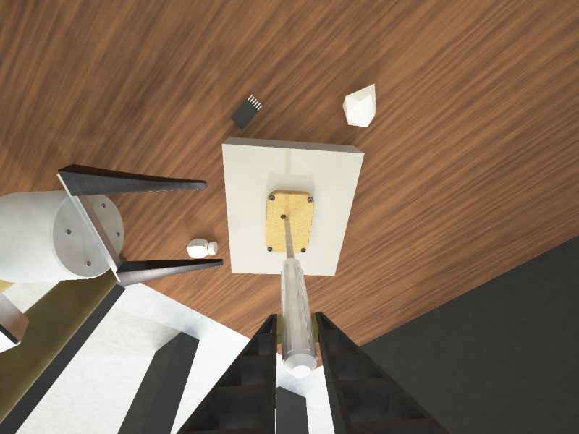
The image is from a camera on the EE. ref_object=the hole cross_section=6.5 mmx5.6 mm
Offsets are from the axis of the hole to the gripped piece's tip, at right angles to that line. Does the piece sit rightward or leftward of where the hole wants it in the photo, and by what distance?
Rightward, 4 mm

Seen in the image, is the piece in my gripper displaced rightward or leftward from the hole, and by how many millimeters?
Rightward, 4 mm

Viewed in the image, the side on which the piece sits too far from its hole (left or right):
Right

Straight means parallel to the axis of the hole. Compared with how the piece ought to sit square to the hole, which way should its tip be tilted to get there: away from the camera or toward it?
Toward it

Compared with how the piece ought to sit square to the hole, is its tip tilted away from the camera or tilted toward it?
Away from the camera
